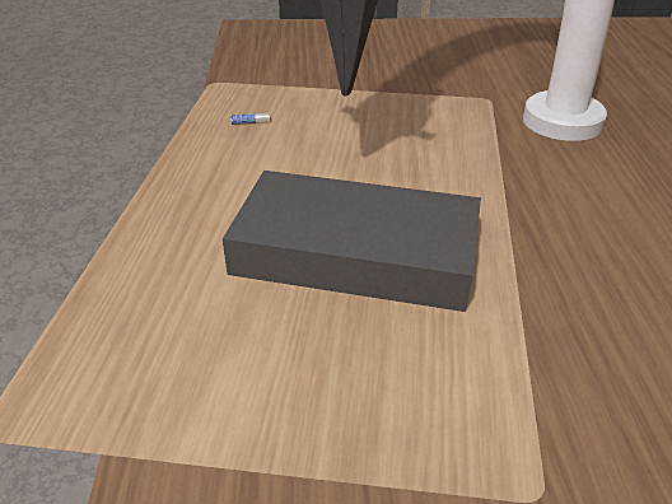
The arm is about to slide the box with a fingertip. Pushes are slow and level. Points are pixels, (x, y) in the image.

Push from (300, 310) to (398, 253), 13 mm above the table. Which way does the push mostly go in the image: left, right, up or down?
right

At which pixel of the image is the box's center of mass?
(356, 235)

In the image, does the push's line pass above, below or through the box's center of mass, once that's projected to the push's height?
Below it

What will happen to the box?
It slides, and turns counterclockwise by about 25° (seen from above).
